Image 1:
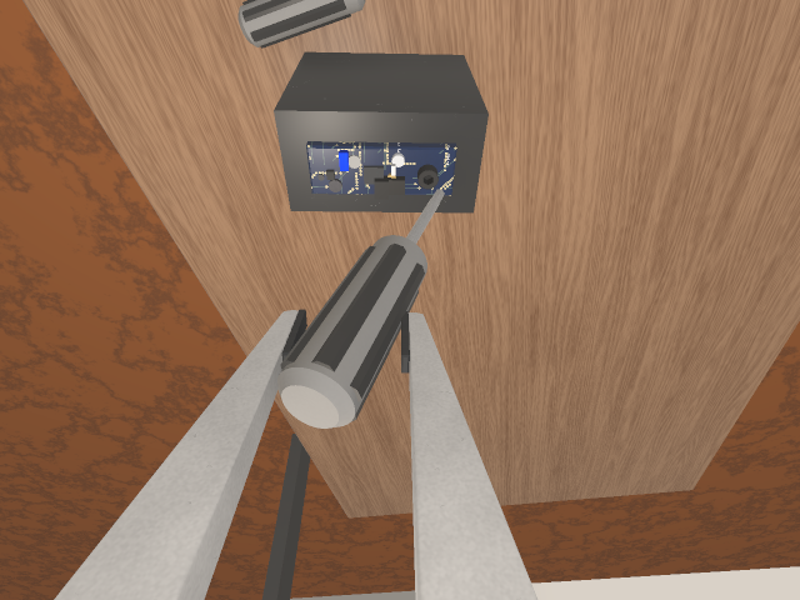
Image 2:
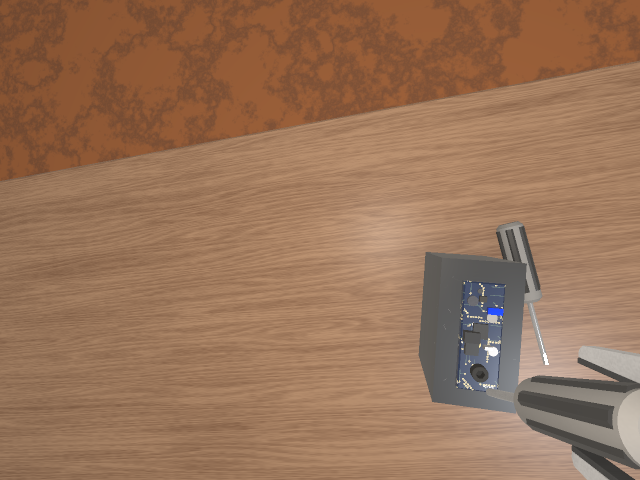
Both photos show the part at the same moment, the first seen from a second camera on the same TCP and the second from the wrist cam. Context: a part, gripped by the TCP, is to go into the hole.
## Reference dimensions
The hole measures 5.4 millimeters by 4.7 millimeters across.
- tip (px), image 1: (440, 193)
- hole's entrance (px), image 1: (428, 180)
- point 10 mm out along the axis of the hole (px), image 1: (429, 190)
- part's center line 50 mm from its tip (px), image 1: (406, 247)
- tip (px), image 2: (489, 392)
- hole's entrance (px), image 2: (480, 374)
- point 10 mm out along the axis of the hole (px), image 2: (484, 381)
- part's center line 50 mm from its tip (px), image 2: (528, 401)
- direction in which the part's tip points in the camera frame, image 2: [0.08, 0.32, 0.94]
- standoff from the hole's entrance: 15.2 mm
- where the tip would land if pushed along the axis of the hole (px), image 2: (482, 382)
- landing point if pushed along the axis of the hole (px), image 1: (437, 177)

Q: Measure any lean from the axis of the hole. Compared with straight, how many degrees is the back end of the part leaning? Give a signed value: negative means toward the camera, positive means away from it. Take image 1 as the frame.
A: -8°

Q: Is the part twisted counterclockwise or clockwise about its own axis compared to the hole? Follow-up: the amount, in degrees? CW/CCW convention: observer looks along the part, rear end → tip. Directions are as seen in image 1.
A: Can't tell exactly from this view: somewhere between 34° clockwise and 3° clockwise. I'd look again from closer, or from another side.

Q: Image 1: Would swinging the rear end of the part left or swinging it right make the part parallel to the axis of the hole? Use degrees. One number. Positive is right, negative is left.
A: 18

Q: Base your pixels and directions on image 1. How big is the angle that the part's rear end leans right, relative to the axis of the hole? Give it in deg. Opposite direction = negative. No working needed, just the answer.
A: -18

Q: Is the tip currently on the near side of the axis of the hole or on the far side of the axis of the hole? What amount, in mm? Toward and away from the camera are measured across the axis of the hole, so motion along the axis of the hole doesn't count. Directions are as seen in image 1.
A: near side, 0.6 mm

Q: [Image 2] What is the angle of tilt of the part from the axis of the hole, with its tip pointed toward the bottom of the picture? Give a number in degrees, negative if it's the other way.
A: 19

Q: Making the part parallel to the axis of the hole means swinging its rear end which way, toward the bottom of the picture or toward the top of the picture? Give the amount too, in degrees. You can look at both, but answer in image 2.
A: down, 19°
